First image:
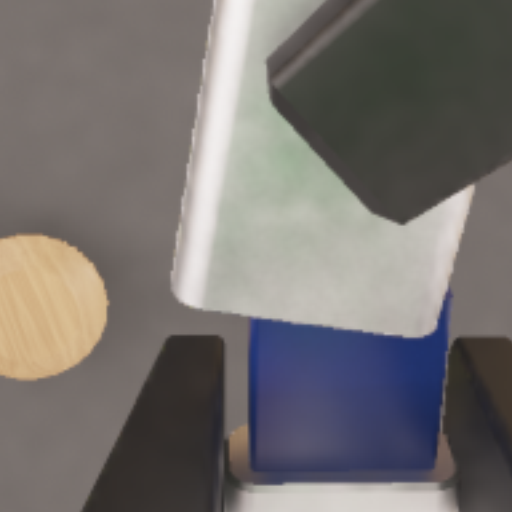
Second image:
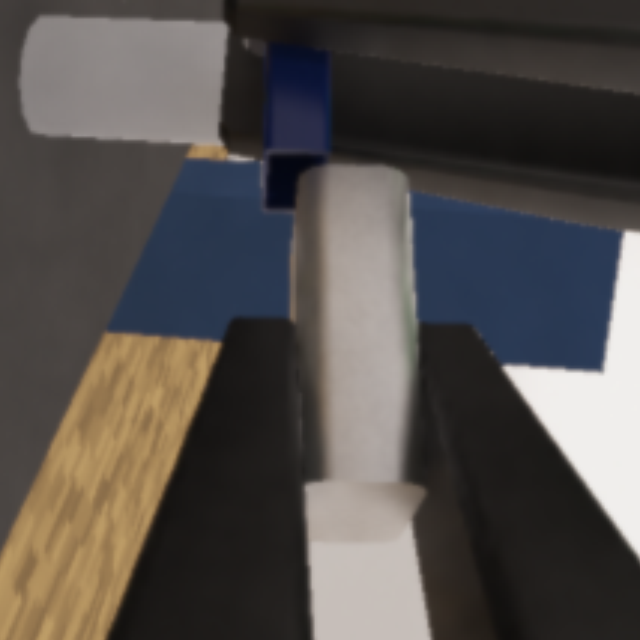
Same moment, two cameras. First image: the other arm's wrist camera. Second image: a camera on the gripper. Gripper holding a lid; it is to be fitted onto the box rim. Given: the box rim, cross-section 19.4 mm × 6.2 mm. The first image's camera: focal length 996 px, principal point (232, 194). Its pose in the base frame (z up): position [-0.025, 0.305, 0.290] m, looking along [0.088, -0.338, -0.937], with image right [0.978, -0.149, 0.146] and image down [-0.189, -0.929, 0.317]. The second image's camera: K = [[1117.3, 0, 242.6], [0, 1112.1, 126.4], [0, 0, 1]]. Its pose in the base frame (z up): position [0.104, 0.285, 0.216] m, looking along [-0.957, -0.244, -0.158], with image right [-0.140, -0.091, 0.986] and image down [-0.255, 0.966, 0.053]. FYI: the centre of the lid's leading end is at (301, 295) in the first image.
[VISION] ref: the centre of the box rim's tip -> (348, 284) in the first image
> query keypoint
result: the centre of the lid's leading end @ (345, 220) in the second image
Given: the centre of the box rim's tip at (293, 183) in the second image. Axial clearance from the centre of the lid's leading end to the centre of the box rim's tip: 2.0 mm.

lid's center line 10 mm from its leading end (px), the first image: (323, 195)
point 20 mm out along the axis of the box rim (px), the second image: (290, 381)
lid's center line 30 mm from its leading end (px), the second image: (352, 512)
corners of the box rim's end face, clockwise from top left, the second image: (264, 148), (330, 150), (317, 214), (261, 212)
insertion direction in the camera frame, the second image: [0.03, -0.92, 0.38]
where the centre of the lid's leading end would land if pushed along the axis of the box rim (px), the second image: (345, 201)
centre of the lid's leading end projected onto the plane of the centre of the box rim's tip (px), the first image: (301, 314)

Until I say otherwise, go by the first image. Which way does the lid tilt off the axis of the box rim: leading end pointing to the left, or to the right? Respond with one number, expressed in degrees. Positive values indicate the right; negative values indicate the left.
-9

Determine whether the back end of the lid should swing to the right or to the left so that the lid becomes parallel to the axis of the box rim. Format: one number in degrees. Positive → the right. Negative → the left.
-9

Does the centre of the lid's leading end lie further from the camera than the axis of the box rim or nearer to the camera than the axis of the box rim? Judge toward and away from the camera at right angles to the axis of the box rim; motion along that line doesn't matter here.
nearer

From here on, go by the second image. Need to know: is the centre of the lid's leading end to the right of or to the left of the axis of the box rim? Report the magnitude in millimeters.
right, 5.4 mm

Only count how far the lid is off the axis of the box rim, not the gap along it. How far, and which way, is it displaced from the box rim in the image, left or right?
5.4 mm right
